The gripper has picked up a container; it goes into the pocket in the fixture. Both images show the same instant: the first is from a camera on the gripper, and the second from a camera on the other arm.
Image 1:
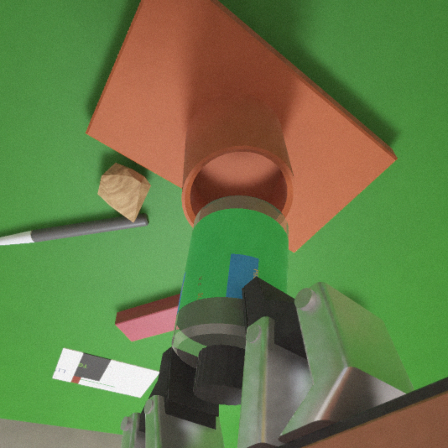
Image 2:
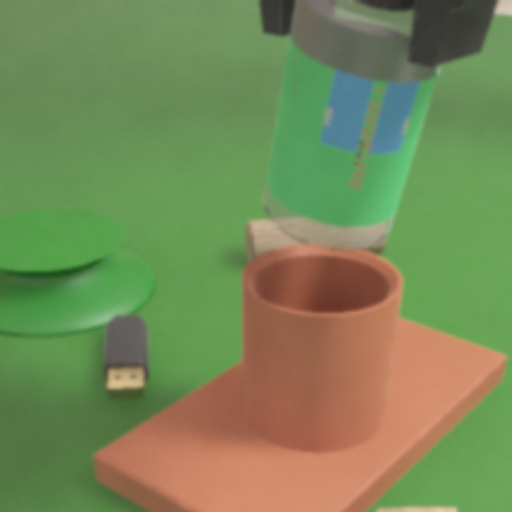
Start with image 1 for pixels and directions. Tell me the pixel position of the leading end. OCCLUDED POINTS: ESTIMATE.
x=240, y=228
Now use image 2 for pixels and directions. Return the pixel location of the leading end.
x=325, y=218
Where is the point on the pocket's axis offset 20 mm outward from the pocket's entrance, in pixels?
x=326, y=205
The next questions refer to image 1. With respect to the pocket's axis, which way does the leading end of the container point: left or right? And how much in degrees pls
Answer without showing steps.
Right, 8°
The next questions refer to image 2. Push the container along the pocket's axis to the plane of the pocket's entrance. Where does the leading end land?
x=322, y=277
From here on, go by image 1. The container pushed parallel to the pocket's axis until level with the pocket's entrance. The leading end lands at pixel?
x=238, y=201
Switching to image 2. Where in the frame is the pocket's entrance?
x=321, y=277
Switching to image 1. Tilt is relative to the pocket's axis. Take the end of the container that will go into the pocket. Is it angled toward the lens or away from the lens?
Toward the lens
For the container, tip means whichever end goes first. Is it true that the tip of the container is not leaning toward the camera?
No
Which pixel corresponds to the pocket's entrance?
x=238, y=201
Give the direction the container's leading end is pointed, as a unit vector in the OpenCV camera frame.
[0.13, -0.87, 0.48]
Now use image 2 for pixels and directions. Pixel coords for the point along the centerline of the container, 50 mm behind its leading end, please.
x=376, y=5
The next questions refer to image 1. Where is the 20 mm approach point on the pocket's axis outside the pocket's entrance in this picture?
x=241, y=234
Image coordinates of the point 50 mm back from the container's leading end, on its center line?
x=227, y=352
